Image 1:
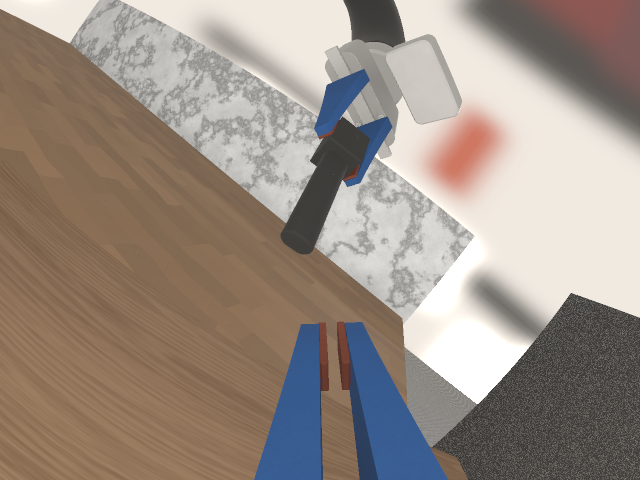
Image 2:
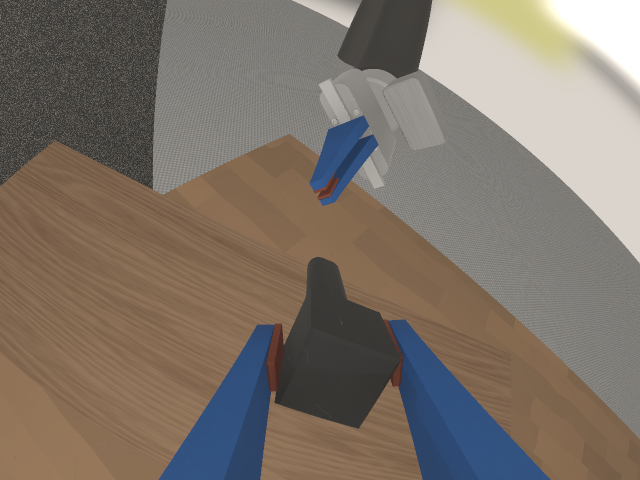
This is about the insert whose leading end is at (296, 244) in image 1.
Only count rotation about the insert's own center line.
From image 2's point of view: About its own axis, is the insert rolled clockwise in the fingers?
yes
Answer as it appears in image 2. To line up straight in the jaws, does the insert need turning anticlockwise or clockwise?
anticlockwise
